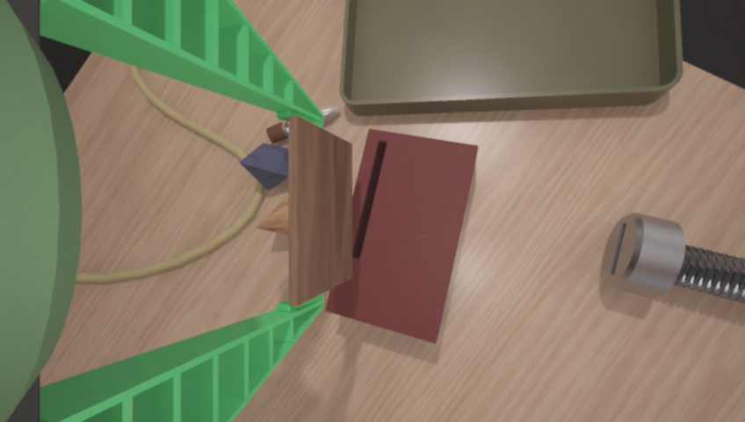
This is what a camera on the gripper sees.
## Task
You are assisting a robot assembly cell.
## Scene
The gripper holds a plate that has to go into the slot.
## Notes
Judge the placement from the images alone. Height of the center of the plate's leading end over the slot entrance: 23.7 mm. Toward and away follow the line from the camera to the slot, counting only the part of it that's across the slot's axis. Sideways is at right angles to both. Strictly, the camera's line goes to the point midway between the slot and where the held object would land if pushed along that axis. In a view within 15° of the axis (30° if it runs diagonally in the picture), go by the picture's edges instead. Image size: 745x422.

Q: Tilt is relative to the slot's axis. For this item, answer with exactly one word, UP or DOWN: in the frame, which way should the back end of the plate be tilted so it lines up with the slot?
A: UP
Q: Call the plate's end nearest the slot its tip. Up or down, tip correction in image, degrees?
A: Down 8°
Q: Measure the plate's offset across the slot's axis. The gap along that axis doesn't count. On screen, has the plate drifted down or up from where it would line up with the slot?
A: Down
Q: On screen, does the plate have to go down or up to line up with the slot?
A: Up
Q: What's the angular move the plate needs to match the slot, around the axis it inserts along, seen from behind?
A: 12 degrees clockwise
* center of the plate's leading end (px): (349, 210)
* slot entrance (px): (369, 198)
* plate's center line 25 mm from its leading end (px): (327, 210)
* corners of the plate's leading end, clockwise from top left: (345, 144), (352, 143), (352, 278), (345, 277)
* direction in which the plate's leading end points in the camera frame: [0.29, 0.00, 0.96]
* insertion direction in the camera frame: [0.23, 0.13, 0.96]
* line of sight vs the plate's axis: 20°
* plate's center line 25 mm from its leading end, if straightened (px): (331, 202)
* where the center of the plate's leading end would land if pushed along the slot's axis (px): (361, 216)
